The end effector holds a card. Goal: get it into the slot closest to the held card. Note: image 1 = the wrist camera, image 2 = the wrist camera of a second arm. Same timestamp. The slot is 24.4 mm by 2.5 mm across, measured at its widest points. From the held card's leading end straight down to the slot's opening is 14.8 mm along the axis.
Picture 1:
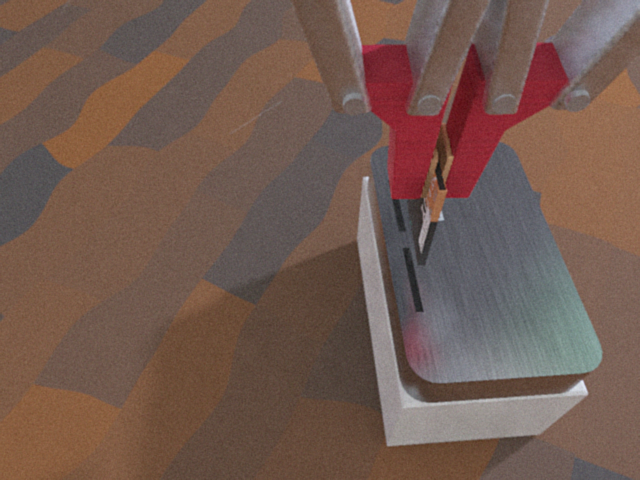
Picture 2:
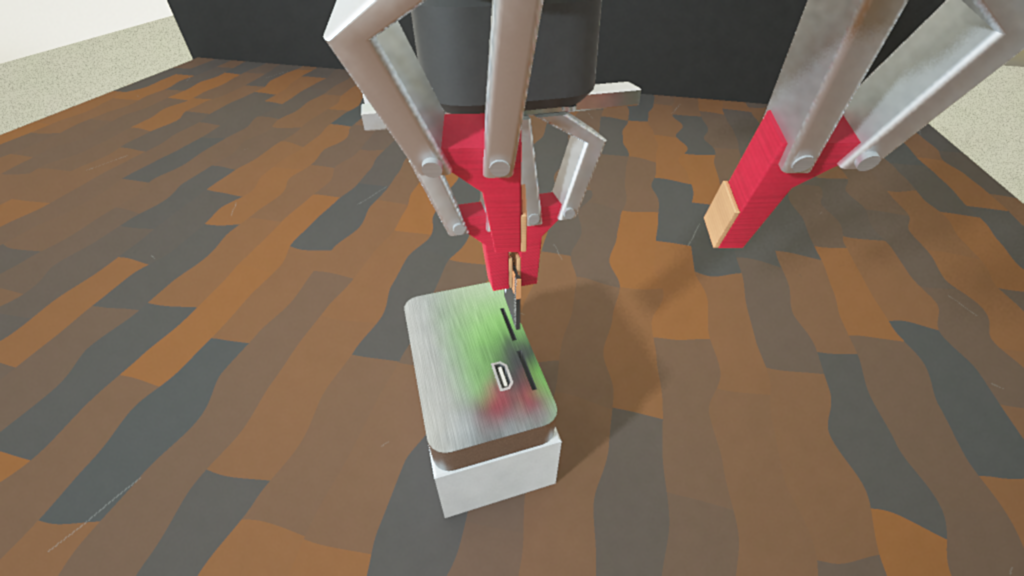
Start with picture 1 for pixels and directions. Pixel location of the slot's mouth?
(412, 278)
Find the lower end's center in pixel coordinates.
(415, 233)
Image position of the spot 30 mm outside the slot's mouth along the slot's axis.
(428, 218)
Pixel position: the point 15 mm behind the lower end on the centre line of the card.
(423, 200)
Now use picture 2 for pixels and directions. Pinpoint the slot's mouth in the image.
(508, 323)
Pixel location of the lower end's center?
(511, 312)
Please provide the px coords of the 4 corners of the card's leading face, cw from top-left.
(504, 296), (508, 296), (520, 329), (515, 330)
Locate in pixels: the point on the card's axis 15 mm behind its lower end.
(511, 290)
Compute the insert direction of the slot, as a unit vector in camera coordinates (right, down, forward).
[-0.01, 0.74, 0.68]
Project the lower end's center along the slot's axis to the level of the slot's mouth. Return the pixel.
(512, 332)
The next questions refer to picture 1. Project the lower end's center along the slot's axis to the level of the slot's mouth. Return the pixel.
(408, 260)
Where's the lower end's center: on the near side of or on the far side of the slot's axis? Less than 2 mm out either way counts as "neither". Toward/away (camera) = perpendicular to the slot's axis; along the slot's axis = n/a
Far side
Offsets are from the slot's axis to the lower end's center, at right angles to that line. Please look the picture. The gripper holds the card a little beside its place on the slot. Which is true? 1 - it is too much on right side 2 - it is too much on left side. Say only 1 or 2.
2
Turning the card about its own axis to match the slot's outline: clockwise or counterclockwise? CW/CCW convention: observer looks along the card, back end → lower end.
Counterclockwise
